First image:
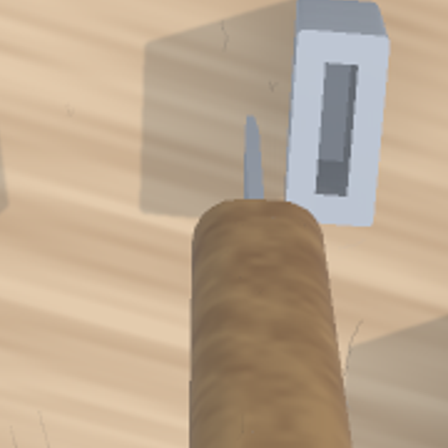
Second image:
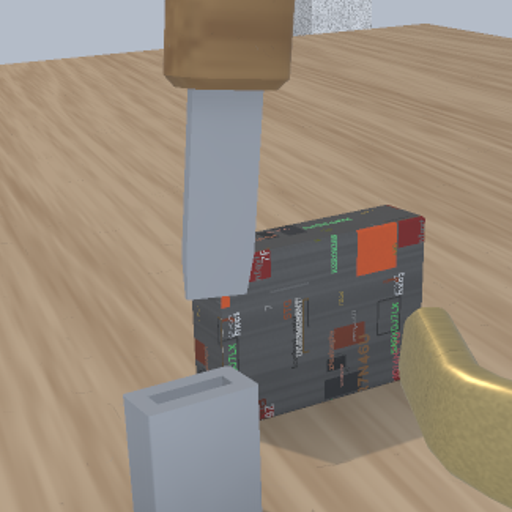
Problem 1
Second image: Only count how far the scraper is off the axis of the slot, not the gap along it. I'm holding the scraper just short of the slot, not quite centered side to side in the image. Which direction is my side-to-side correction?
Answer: Leftward.
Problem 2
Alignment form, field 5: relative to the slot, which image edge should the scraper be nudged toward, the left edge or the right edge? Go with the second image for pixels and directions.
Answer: Left edge
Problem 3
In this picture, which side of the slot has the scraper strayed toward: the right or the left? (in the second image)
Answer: It has strayed toward the right.
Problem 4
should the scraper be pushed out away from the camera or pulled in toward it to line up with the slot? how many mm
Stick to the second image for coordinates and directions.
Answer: pushed out away from the camera, 9.9 mm
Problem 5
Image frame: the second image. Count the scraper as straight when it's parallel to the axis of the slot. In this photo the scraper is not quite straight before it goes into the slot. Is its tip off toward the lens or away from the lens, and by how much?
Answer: Toward the lens, 6.1°
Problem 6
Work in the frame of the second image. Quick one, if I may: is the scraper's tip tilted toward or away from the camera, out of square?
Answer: Toward
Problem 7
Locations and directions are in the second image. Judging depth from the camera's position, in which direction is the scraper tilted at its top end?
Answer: Away from the camera's position
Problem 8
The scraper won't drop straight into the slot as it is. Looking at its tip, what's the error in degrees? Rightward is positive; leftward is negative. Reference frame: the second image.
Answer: -5.4°
